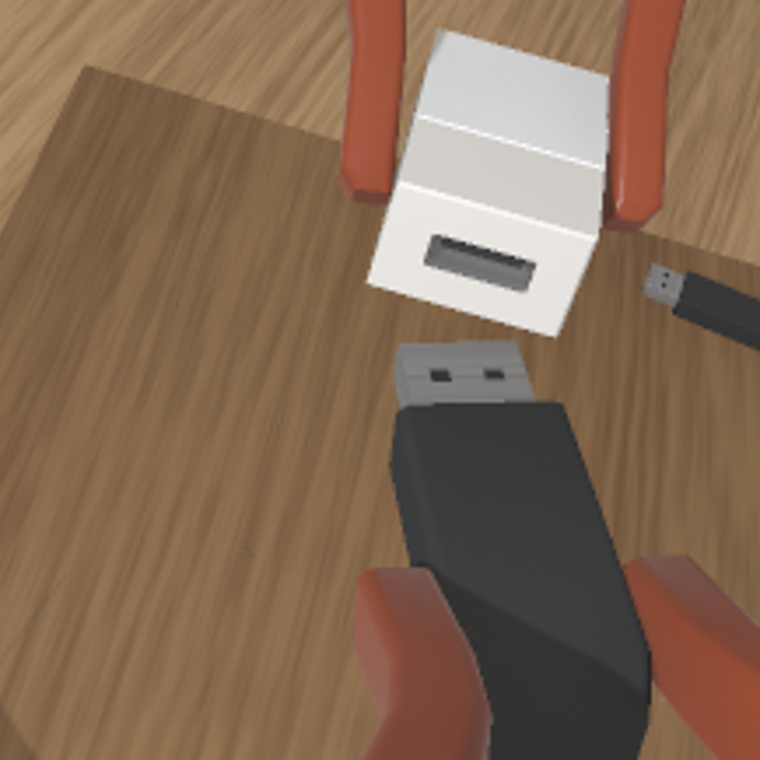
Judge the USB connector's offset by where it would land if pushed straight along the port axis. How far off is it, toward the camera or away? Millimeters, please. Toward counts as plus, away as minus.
+6.8 mm
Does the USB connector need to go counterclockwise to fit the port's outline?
No
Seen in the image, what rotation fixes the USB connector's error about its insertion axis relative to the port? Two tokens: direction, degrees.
clockwise 8
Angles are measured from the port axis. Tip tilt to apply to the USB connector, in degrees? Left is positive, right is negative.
-17°
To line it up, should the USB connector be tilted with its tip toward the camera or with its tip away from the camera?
Tilt it 8° with its tip toward the camera.
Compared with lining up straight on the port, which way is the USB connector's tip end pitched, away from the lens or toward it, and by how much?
Away from the lens, 8°
